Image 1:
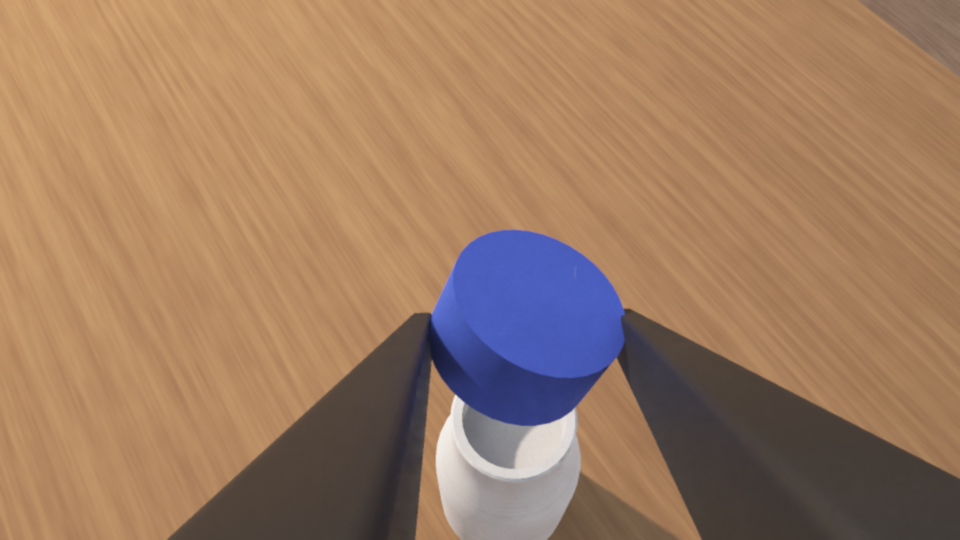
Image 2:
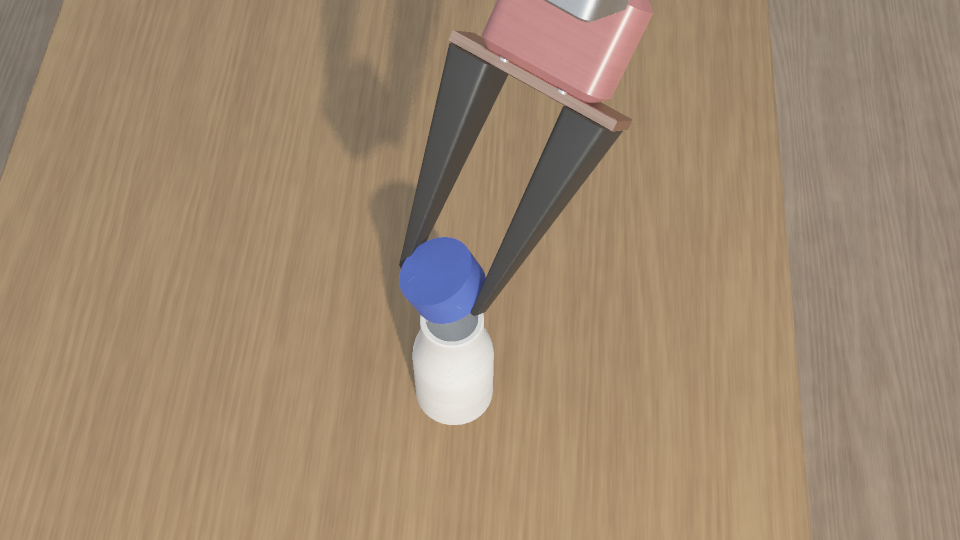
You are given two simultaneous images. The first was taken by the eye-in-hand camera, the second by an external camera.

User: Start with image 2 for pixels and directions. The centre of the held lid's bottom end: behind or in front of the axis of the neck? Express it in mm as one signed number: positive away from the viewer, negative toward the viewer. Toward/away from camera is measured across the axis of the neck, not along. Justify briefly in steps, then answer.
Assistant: Image 2: leading end at (450, 290), neck at (451, 318)
Image 1: leading end at (509, 349), neck at (514, 416)
Let g be the gap along the axis, d the offset away from image 2's camera, and s the offset to the right in image 2
s ≈ -0.2 mm
In image 2 it looks 15.0 mm out along the axis: 0.49 g + 0.87 d = 15.0
In image 1 it looks 15.3 mm out along the axis: 0.32 g - 0.62 d - 0.72 s = 15.3
Solving: g = 38.6 mm, d = -4.5 mm
Answer: -4.5
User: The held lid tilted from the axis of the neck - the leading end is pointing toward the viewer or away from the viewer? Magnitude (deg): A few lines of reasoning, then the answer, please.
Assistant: Leading end at (450, 290)
20 mm back along its center line: (435, 270)
If it were straight, that would be at (449, 270)
The difference has a component of 1.4 px away from the viewer
At about 1.66 px/mm, that's 1.4 / 1.66 = 0.8 mm
Its top leans asin(0.8 / 20) = 2° that way, so its leading end points toward the viewer
Answer: Toward, 2°
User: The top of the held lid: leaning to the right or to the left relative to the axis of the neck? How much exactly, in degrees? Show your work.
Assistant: Leading end at (450, 290)
20 mm back along its center line: (435, 270)
If it were straight, that would be at (449, 270)
The difference has a component of 14.8 px to the left
At about 1.95 px/mm, that's 14.8 / 1.95 = 7.6 mm
Its top leans asin(7.6 / 20) = 22° that way, so its leading end points to the right
Answer: Left, 22°
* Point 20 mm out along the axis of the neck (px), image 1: (517, 392)
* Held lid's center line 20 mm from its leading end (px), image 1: (541, 298)
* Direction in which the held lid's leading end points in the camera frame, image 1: [-0.32, 0.64, 0.70]
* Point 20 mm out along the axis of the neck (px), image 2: (451, 300)
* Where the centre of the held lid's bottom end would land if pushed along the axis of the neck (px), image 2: (451, 325)
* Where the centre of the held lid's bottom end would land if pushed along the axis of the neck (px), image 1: (503, 404)
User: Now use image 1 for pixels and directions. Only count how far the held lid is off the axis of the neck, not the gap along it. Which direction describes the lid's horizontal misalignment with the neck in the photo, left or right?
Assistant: Left
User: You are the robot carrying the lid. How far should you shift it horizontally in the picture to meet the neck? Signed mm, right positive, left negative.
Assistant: +3.3 mm
